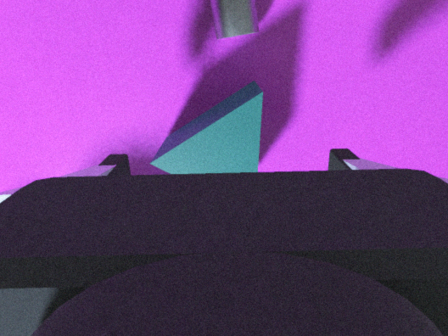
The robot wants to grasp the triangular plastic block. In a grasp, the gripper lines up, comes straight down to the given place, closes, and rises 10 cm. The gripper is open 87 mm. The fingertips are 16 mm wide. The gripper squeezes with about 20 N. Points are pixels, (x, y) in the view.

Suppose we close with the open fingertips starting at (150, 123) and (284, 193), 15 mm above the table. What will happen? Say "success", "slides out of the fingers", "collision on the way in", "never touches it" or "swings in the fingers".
success
